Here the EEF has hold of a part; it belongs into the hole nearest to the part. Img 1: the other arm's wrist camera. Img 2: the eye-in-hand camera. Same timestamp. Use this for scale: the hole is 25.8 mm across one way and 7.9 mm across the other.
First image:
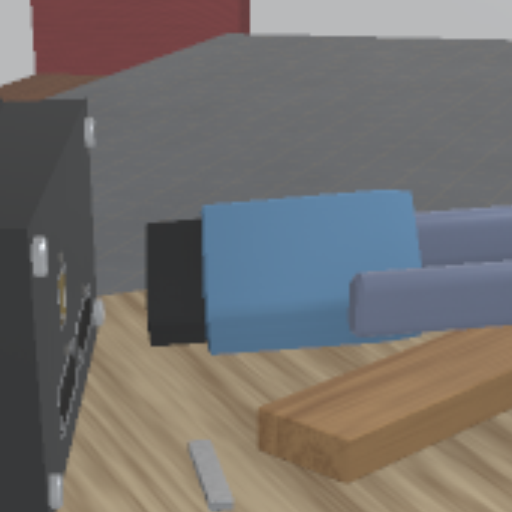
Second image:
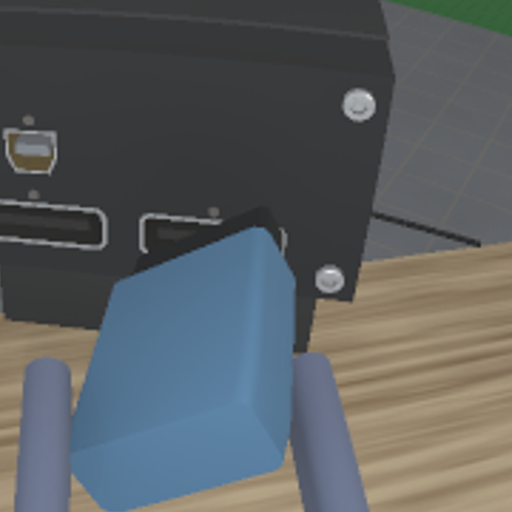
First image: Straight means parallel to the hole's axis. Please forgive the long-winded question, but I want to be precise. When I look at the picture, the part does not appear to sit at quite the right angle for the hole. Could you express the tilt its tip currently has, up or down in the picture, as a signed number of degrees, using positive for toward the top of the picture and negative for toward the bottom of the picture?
-3°
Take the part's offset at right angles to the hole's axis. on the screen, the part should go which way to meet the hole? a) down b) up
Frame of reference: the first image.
a
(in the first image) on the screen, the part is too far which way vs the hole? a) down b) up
b
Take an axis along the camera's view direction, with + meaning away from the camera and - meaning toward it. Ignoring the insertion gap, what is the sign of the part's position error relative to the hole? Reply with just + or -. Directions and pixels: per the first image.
-
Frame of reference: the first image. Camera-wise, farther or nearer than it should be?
Nearer
